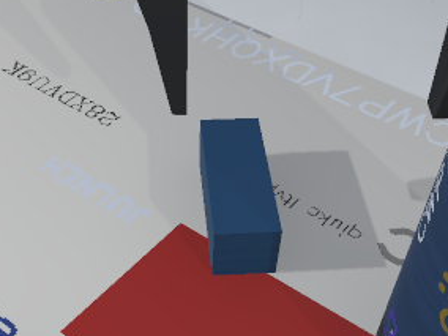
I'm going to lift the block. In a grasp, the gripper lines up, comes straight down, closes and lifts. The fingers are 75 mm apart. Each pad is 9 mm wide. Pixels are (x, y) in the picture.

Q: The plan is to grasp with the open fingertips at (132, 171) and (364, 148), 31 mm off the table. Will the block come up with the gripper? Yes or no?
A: No
